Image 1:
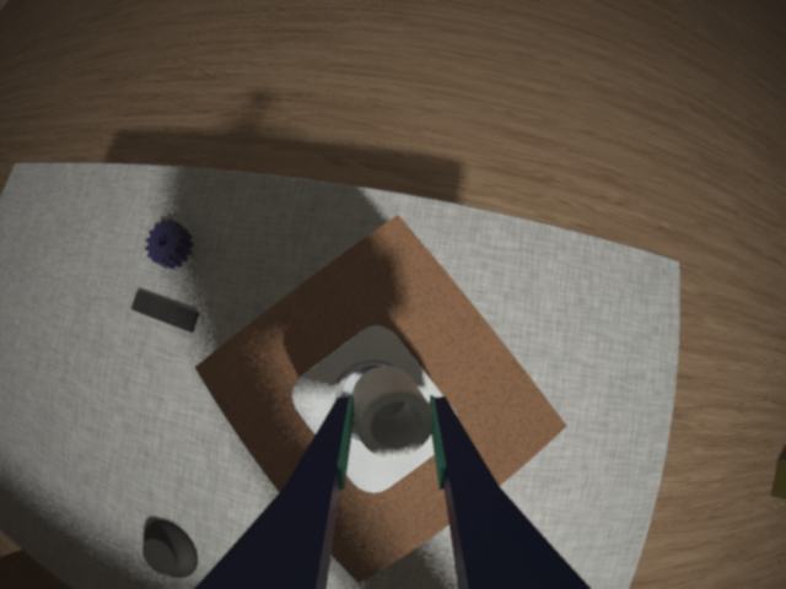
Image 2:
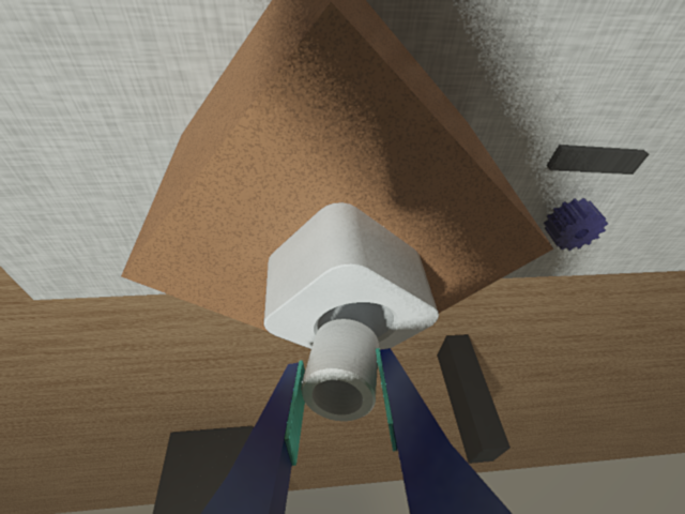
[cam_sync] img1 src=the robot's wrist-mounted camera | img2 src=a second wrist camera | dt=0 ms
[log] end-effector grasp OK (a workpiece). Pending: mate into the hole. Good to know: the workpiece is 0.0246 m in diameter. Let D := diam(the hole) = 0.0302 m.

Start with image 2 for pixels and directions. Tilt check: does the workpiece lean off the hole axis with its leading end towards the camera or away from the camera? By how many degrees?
away, 19°

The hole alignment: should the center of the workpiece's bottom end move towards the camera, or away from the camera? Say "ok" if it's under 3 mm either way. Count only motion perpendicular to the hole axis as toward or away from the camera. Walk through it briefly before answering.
Leading end at (346, 344), hole at (356, 327)
Gap along the axis ≈ 5.6 mm
Pushed straight in, it lands at (345, 331)
Its miss has a component of 3.2 px away from the camera
Scale that way ≈ 1.35 px/mm
Offset = 3.2 / 1.35 = 2.4 mm
Final answer: ok

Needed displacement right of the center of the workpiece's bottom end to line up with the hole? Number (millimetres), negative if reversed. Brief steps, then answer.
Leading end at (346, 344), hole at (356, 327)
Gap along the axis ≈ 5.6 mm
Pushed straight in, it lands at (345, 331)
Its miss has a component of 11.3 px left
Scale that way ≈ 2.56 px/mm
Offset = 11.3 / 2.56 = 4.4 mm
Final answer: 4.4

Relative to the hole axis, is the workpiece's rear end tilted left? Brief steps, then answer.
Leading end at (346, 344)
20 mm back along its center line: (339, 386)
If it were straight, that would be at (352, 396)
The difference has a component of 11.3 px left
At about 2.95 px/mm, that's 11.3 / 2.95 = 3.8 mm
Its rear end leans asin(3.8 / 20) = 11° that way, so its leading end points right
Final answer: yes
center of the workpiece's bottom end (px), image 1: (384, 397)
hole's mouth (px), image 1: (373, 401)
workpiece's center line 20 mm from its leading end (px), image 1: (394, 420)
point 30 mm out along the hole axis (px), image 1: (368, 407)
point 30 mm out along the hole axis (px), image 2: (366, 405)
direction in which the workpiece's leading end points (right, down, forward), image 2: [0.13, -0.49, 0.86]
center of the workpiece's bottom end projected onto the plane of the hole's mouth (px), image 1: (384, 396)
